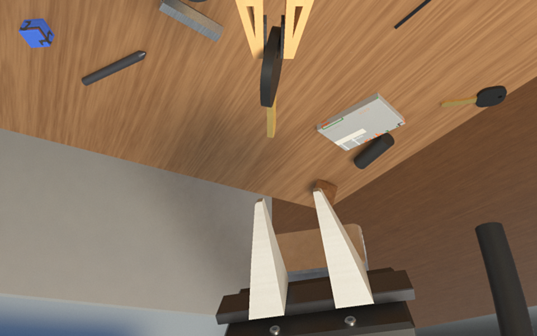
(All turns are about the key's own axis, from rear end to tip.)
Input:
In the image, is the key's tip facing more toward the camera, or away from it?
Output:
Away
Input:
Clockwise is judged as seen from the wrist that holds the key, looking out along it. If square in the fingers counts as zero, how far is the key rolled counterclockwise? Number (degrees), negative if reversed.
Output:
-12
